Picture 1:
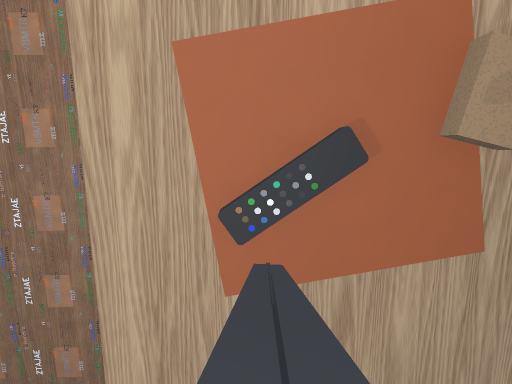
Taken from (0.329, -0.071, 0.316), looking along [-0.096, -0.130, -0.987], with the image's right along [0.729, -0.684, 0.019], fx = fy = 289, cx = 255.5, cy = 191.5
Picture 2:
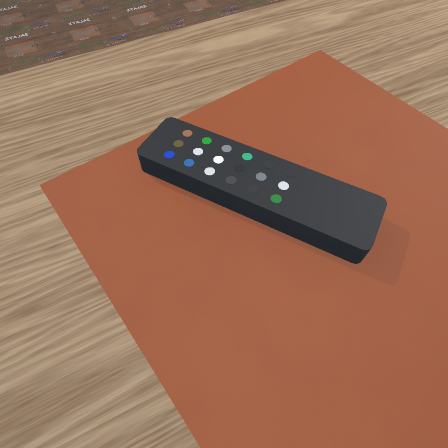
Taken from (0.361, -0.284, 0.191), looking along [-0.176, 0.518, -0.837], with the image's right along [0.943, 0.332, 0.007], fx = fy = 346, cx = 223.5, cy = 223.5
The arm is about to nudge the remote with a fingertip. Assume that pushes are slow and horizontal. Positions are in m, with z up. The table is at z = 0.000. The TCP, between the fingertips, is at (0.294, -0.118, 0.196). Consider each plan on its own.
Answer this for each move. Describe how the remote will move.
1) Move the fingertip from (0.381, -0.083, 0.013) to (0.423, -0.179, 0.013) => It slides, and turns clockwise by about 25° (seen from above).
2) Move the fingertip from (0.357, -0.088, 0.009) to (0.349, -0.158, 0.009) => It slides, and turns clockwise by about 35° (seen from above).
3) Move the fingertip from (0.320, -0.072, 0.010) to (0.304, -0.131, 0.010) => It slides, and turns counterclockwise by about 25° (seen from above).
